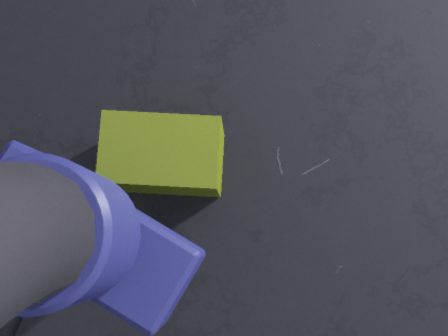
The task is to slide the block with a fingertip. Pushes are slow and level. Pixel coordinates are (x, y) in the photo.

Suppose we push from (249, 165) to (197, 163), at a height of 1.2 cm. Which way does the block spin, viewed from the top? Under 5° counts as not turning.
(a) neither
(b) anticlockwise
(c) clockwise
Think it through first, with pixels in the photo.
In the photo, it goes mostly left.
The center of mass is at (165, 156). Projected to the push's height, it's at (169, 161).
The push's line passes through the center of mass.
Pushing left, through the center of mass, slides it with almost no turn.
Answer: a
